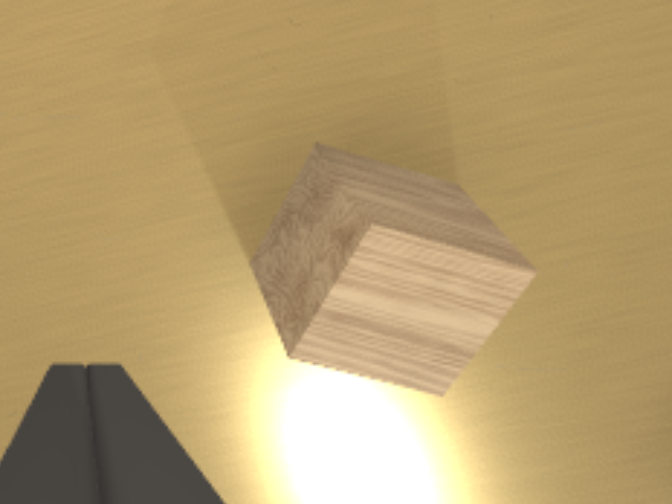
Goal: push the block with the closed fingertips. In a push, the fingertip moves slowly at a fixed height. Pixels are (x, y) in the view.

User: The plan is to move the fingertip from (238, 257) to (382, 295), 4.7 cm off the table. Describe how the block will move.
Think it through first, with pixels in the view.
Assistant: In the view, it goes mostly right.
The center of mass is at (377, 267). Projected to the push's height, it's at (399, 300).
The push's line passes through the center of mass.
Pushing right, through the center of mass, slides it with almost no turn.
Answer: It slides along with almost no turn.
